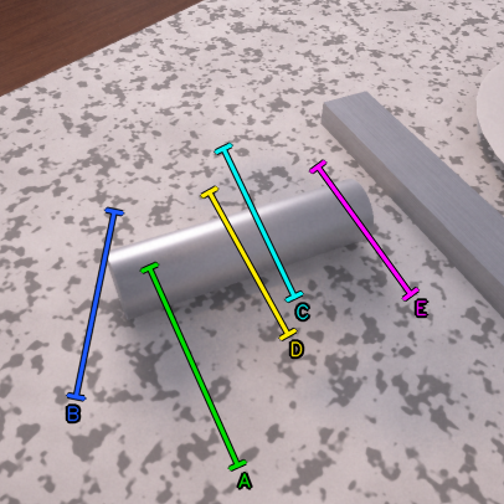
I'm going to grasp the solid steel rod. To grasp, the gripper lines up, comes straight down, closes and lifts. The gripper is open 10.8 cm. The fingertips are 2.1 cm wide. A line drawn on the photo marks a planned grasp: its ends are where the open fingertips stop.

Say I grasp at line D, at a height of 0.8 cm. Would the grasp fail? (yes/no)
no
